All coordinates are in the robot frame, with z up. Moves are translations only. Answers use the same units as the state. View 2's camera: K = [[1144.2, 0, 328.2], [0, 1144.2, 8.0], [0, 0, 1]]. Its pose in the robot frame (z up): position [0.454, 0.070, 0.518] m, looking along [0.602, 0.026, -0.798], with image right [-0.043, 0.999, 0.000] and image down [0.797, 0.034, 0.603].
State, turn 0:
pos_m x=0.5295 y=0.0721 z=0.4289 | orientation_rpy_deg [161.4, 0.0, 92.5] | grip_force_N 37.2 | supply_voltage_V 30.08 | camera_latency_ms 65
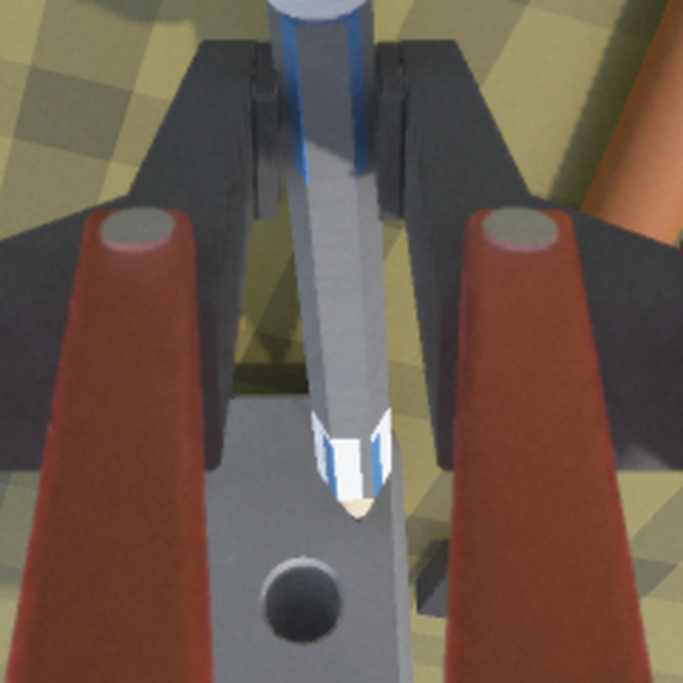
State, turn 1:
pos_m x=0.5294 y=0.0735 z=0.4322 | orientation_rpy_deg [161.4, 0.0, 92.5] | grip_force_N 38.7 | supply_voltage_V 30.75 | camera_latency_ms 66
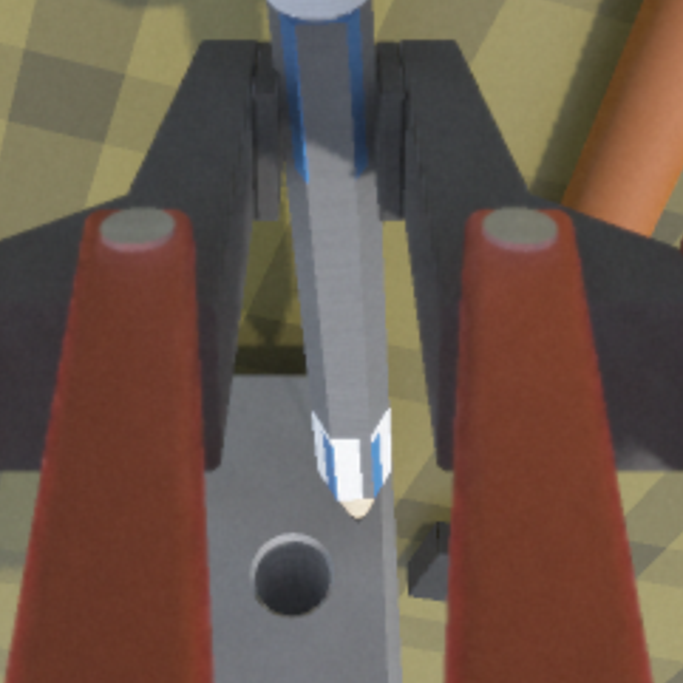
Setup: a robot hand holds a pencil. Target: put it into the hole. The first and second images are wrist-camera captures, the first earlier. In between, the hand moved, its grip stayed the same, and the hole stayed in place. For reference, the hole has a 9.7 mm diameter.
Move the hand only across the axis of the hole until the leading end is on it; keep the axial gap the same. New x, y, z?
x=0.5298 y=0.0648 z=0.4389
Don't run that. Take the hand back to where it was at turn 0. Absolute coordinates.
x=0.5295 y=0.0721 z=0.4289
